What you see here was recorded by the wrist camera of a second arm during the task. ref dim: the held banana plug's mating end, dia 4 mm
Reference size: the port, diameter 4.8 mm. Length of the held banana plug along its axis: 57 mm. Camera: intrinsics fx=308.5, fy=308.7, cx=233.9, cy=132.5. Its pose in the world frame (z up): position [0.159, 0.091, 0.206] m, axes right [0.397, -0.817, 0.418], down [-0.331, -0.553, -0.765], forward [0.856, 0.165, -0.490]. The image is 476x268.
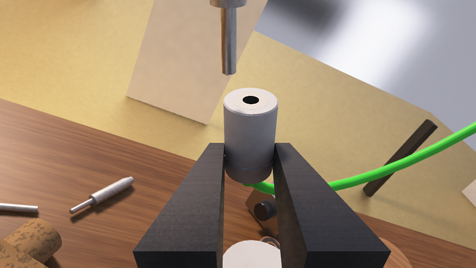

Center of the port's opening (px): (250, 100)
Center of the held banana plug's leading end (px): (228, 73)
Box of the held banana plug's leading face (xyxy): [223, 71, 234, 75]
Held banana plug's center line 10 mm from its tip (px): (228, 36)
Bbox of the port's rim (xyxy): [242, 95, 259, 104]
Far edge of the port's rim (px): (250, 95)
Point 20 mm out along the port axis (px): (253, 29)
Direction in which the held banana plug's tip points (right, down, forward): [0.00, 0.80, 0.60]
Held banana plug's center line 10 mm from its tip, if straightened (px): (228, 36)
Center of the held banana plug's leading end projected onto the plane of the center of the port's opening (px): (229, 99)

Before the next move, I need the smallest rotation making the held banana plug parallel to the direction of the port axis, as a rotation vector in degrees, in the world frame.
[-1, 1, 0]

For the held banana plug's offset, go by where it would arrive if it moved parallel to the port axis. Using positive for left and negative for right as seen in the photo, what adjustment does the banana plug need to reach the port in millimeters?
-6.1 mm

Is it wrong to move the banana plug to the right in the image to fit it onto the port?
No

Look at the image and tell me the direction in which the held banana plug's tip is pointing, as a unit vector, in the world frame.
[0.25, -0.34, -0.91]

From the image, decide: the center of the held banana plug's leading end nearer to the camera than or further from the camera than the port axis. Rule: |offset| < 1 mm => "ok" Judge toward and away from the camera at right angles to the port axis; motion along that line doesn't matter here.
ok

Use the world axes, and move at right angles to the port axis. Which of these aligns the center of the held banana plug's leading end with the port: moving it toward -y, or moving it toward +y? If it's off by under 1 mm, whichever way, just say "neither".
-y

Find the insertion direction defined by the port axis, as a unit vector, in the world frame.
[0.24, -0.35, -0.91]
